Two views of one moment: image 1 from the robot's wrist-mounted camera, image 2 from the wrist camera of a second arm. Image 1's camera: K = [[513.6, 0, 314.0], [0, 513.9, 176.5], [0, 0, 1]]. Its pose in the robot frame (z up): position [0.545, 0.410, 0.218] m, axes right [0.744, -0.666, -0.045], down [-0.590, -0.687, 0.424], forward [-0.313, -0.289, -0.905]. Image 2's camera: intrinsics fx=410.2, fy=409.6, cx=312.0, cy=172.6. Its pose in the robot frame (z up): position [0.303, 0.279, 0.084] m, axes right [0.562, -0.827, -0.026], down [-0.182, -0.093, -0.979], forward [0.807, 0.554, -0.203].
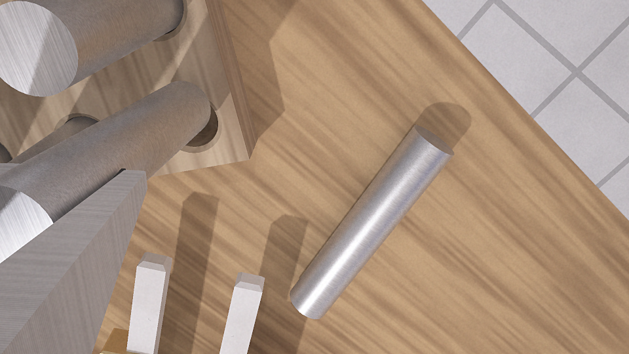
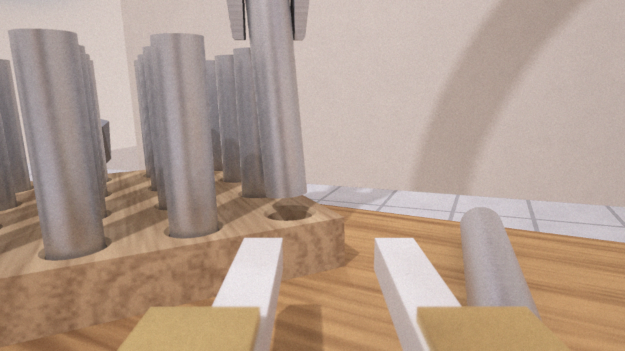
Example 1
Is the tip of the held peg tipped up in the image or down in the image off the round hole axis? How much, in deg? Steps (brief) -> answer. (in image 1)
Tip at x=183, y=108
50 mm back along its center line: x=127, y=148
If it were straight, that would be at x=136, y=159
The difference has a component of 11.0 px up in the image
At about 3.21 px/mm, that's 11.0 / 3.21 = 3.4 mm
Its tail end leans asin(3.4 / 50) = 4° that way, so its tip points down in the image
=> Down, 4°
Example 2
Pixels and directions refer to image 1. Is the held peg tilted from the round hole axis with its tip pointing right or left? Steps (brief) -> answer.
Tip at x=183, y=108
50 mm back along its center line: x=127, y=148
If it were straight, that would be at x=136, y=159
The difference has a component of 7.9 px left
At about 3.38 px/mm, that's 7.9 / 3.38 = 2.3 mm
Its tail end leans asin(2.3 / 50) = 3° that way, so its tip points right
=> Right
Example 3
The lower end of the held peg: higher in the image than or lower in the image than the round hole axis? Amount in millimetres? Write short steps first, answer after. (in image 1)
Tip at x=183, y=108, round hole at x=190, y=123
Gap along the axis ≈ 7.4 mm
Pushed straight in, it lands at x=188, y=102
Its miss has a component of 20.9 px up in the image
Scale that way ≈ 2.43 px/mm
Offset = 20.9 / 2.43 = 8.6 mm
=> Higher, 8.6 mm
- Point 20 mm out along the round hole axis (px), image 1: x=175, y=141
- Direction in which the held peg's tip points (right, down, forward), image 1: [0.09, -0.36, 0.93]
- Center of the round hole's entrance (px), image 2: x=289, y=212
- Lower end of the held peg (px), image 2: x=286, y=193
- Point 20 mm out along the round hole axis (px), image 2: x=288, y=172
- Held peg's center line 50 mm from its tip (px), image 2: x=276, y=94
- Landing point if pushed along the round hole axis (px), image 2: x=287, y=207
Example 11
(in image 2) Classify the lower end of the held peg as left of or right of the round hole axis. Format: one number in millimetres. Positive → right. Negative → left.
-1.1
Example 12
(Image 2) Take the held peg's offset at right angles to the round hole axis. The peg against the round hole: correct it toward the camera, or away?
toward the camera
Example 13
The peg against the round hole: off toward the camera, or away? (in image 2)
away
